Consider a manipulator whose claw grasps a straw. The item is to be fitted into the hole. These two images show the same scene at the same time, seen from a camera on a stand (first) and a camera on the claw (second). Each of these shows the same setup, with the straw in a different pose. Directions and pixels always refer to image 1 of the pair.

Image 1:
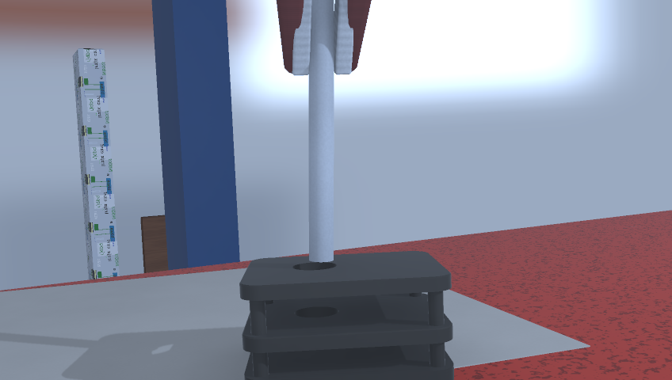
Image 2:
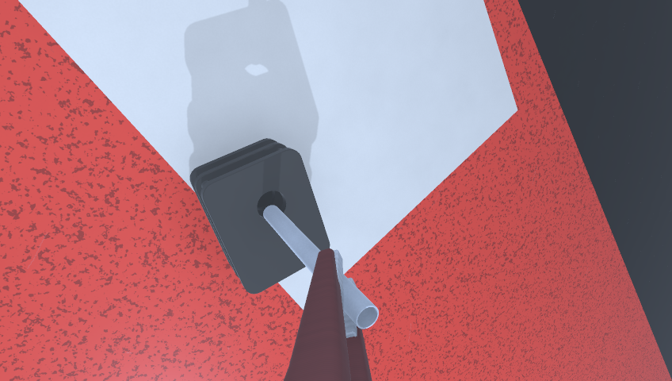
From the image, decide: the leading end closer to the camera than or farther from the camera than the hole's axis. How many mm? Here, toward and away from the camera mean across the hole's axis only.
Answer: 2.2 mm closer
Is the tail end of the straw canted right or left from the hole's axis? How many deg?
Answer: 2° right
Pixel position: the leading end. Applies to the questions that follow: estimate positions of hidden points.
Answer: [321, 259]

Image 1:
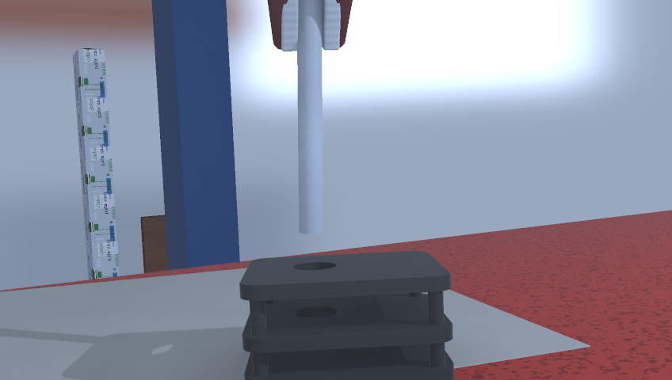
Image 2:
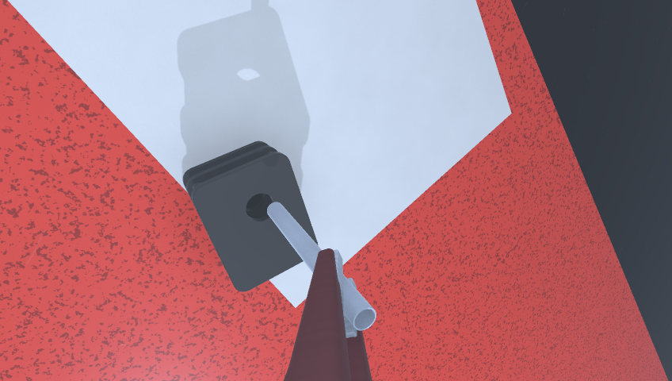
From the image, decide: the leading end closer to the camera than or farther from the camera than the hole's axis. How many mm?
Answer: 4.6 mm farther
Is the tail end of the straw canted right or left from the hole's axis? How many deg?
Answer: 2° right
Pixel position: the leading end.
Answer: [310, 232]
